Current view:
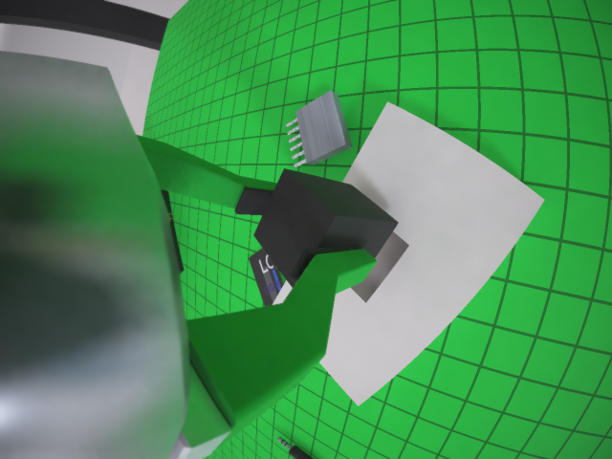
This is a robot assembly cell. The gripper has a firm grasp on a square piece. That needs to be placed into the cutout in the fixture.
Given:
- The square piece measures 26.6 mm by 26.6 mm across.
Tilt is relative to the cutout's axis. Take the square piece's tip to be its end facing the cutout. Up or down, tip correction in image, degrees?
Up 4°
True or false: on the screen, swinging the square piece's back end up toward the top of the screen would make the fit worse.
True
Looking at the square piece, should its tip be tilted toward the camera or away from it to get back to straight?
away
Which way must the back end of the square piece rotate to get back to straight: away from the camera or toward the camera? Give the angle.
Toward the camera, 4°
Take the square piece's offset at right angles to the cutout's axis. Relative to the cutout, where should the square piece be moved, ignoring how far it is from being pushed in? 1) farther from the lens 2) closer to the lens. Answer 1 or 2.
1
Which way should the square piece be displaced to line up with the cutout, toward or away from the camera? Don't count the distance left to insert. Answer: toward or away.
away
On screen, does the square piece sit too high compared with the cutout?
Yes
